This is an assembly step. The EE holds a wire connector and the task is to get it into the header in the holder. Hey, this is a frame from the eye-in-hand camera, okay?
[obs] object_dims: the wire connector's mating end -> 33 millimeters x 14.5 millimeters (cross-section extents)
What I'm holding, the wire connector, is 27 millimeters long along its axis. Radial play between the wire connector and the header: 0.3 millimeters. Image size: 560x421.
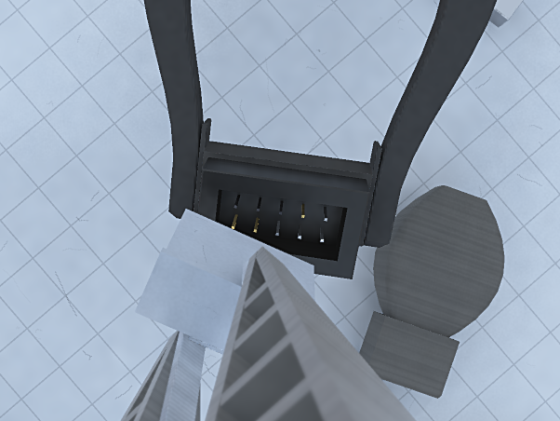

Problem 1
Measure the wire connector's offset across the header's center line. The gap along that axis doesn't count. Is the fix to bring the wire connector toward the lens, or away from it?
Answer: Toward the lens, 3.8 mm.

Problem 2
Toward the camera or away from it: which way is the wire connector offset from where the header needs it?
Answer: Away

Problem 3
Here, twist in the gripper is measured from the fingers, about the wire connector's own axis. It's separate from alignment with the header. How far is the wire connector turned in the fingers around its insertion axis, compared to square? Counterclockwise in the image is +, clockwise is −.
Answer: 18.1°

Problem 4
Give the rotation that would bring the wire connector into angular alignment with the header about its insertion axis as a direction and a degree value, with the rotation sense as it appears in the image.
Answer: anticlockwise 17.2 deg

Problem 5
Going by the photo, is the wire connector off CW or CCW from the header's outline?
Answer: It's off 17.2° CW.

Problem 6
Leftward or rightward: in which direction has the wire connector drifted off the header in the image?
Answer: Leftward

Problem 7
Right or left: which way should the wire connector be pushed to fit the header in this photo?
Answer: It should be pushed to the right.

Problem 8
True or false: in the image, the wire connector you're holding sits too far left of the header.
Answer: True
